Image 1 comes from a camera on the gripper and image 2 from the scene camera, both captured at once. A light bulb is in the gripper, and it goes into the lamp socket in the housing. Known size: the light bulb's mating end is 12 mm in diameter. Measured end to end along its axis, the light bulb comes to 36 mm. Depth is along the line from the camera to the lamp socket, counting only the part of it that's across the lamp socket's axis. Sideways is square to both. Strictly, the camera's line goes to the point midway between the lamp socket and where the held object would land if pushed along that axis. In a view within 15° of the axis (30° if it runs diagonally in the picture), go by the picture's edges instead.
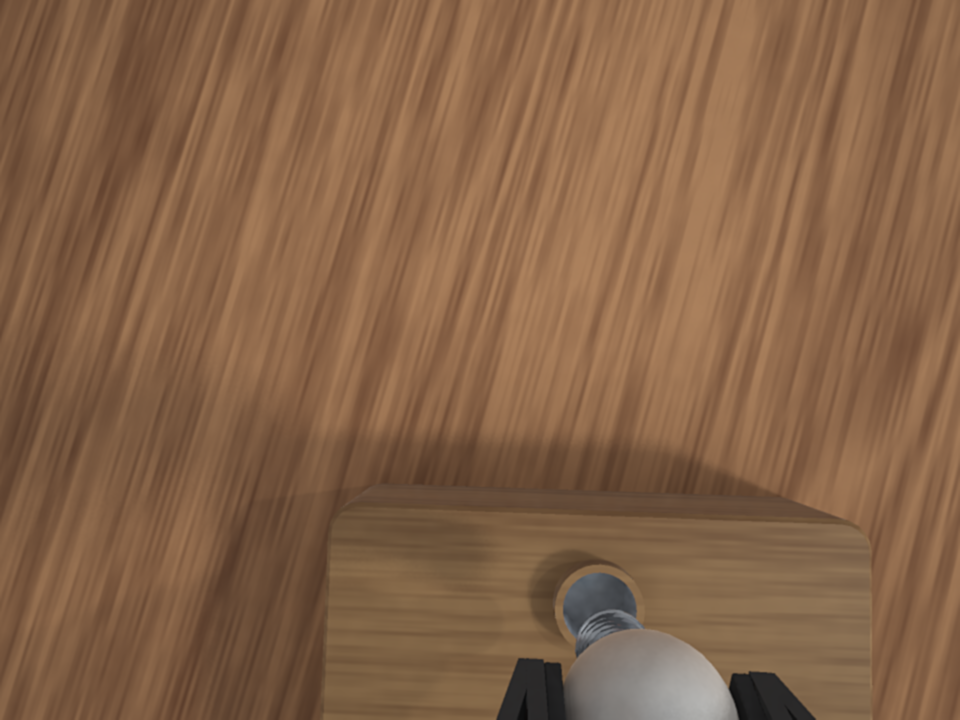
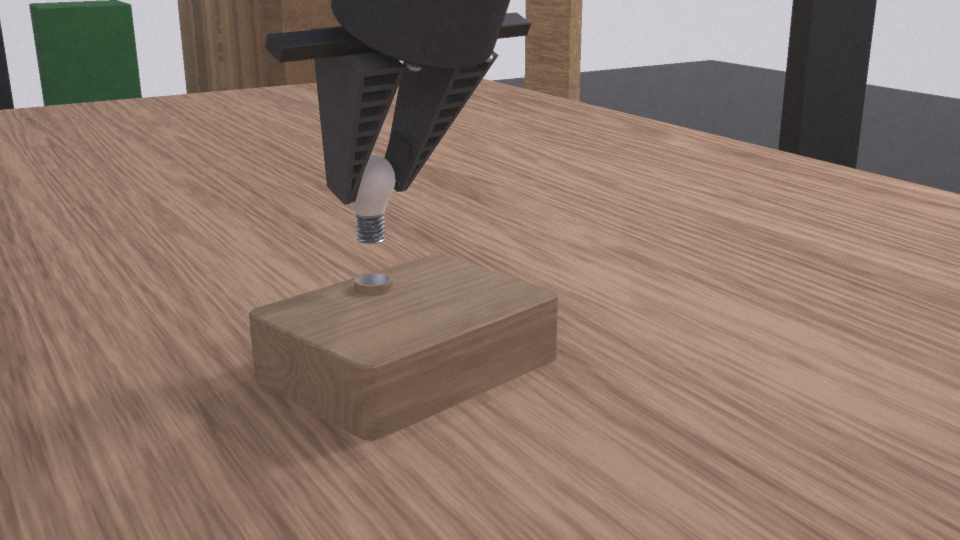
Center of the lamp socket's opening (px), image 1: [599, 610]
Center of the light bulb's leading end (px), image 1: [611, 645]
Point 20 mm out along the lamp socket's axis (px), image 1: [619, 651]
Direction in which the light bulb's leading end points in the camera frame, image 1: [0.03, 0.06, 1.00]
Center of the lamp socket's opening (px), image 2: [373, 279]
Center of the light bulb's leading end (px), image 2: [370, 240]
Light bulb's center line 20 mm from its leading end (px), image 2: [368, 192]
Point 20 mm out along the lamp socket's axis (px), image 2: [371, 233]
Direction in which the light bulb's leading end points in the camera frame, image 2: [0.00, 0.94, 0.33]
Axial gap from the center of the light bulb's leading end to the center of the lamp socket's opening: 17.2 mm
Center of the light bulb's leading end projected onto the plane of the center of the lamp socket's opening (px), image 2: [372, 279]
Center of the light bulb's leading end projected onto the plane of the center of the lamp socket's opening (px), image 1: [596, 611]
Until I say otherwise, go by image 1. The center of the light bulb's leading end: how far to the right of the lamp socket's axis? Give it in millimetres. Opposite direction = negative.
-0.7
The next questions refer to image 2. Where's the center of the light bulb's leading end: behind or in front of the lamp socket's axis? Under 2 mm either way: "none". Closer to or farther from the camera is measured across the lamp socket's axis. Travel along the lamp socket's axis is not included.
none
